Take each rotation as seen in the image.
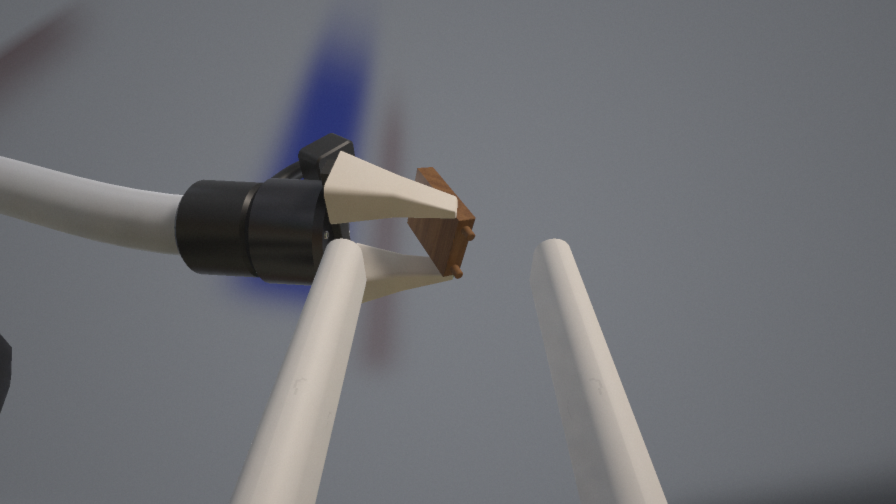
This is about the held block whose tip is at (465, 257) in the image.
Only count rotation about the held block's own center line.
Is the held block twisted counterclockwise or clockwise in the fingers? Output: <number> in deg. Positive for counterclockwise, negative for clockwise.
-11
